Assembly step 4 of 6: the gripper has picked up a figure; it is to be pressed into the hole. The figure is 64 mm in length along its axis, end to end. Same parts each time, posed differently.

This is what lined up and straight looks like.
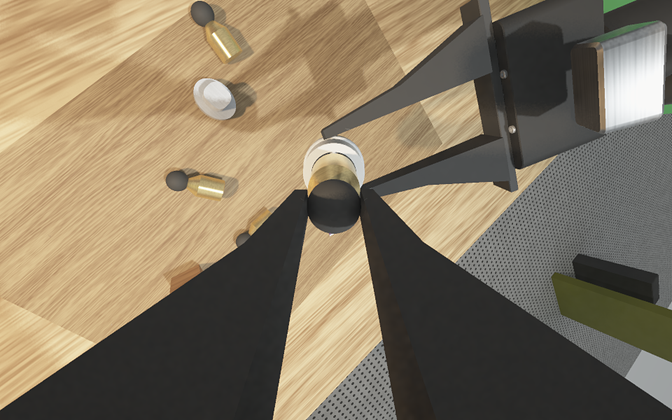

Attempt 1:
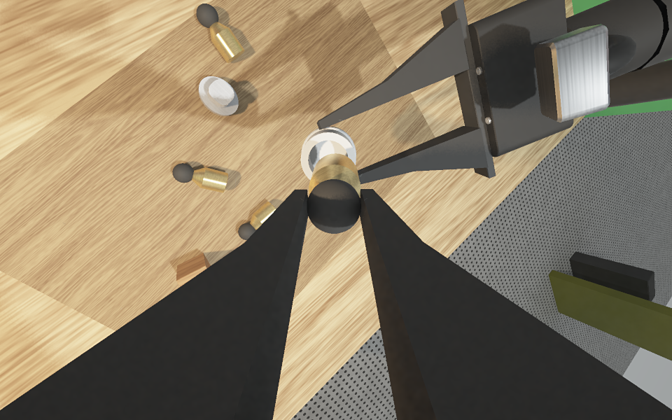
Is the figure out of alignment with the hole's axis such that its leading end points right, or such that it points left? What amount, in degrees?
right, 1 degree
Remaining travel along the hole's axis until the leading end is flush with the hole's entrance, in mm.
Can't tell exactly when looking along the axis: probably 19 to 40 mm. A side view would settle it.

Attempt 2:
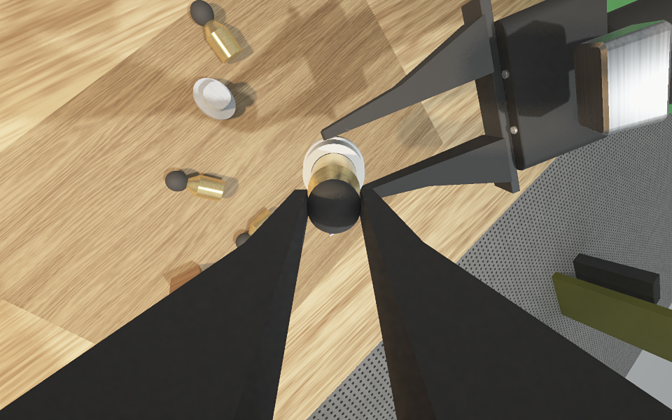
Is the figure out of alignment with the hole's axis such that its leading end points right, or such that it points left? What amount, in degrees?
0 degrees
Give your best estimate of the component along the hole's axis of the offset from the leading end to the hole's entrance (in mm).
1 mm

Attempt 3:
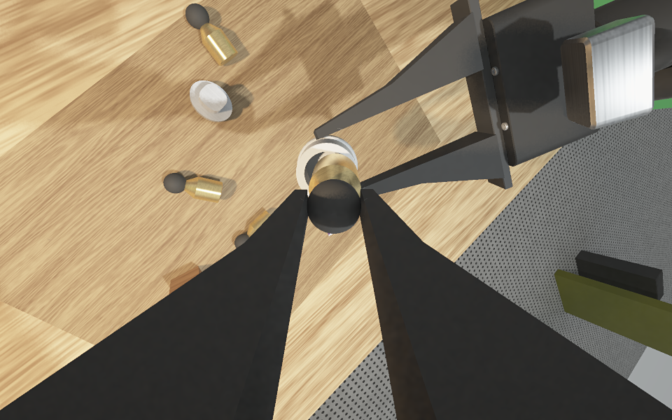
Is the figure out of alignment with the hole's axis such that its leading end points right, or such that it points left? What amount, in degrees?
right, 1 degree
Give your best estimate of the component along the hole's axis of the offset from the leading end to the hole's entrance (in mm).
3 mm

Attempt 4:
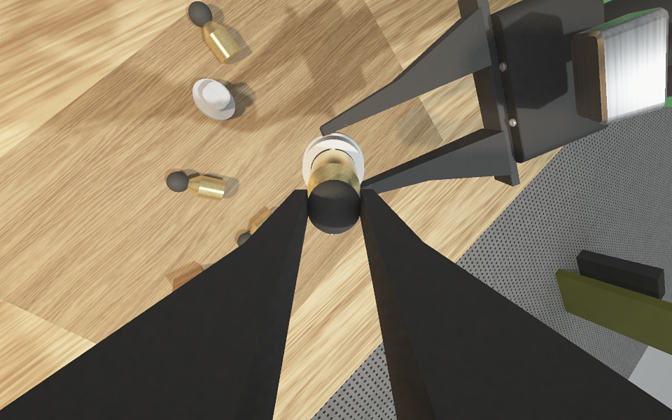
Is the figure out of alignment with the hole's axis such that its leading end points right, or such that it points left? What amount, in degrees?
0 degrees
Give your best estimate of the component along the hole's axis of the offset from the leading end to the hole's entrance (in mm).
2 mm

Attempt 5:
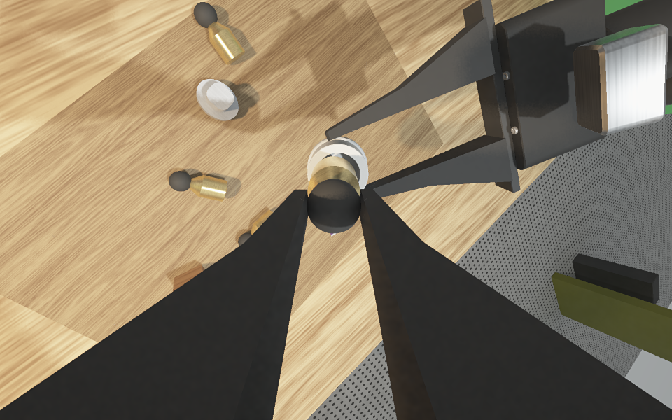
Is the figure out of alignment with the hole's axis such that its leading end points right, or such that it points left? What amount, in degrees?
0 degrees
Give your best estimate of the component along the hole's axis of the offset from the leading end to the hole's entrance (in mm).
4 mm

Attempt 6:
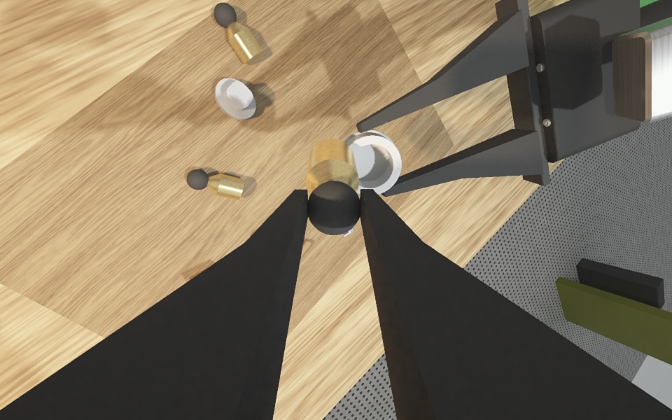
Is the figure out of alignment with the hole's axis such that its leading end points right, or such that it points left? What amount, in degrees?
left, 2 degrees
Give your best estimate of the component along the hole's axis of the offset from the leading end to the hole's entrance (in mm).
7 mm

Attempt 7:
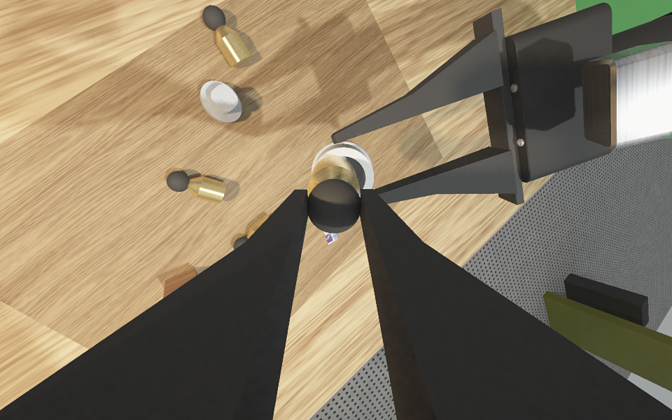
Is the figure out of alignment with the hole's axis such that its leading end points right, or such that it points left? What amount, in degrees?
0 degrees
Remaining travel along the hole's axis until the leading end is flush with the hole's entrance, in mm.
Can't tell exactly when looking along the axis: probably 0 to 13 mm. A side view would settle it.
